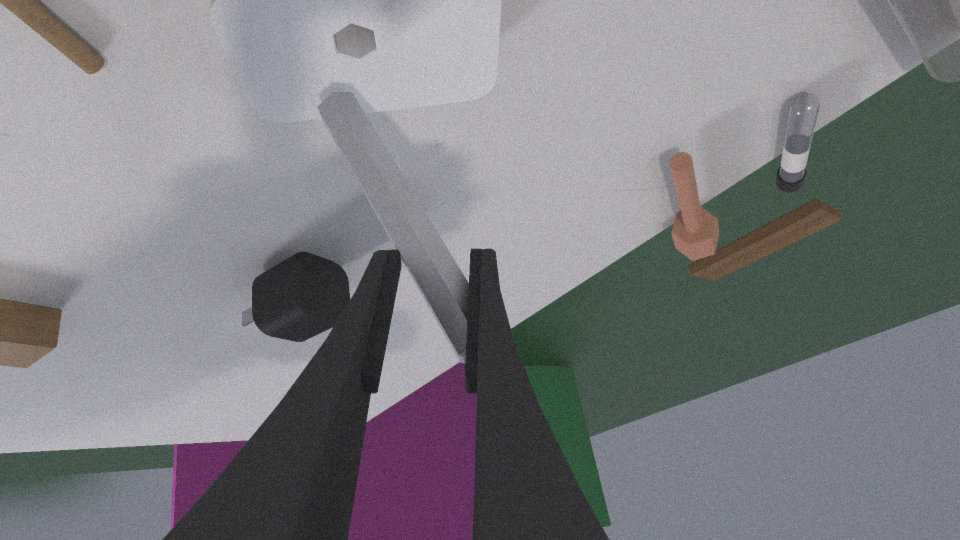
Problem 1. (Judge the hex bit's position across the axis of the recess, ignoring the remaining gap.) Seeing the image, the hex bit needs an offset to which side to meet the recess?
The right
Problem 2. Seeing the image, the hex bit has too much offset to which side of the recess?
The left
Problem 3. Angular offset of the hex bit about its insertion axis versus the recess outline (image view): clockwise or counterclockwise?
counterclockwise
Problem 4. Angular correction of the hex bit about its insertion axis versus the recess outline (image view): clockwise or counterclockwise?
clockwise
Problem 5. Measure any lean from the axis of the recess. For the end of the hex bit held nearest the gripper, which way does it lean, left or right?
right
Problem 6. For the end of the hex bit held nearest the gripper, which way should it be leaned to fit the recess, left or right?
left
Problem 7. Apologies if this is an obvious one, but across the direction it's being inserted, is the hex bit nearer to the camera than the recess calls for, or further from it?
further
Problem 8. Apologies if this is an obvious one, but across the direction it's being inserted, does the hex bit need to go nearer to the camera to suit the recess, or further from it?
nearer
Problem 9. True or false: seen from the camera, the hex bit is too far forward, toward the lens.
False
